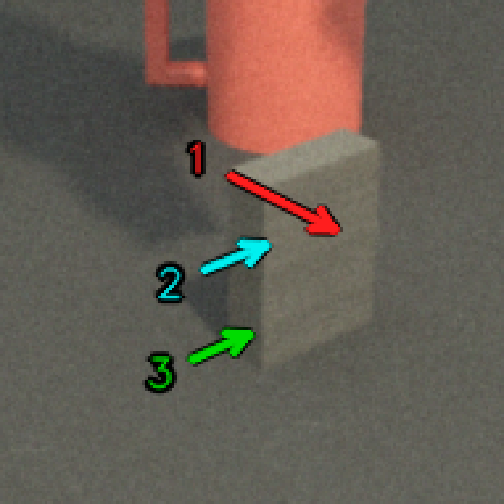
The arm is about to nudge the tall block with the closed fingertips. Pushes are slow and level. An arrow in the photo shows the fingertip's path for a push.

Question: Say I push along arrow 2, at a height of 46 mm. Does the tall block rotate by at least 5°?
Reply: No
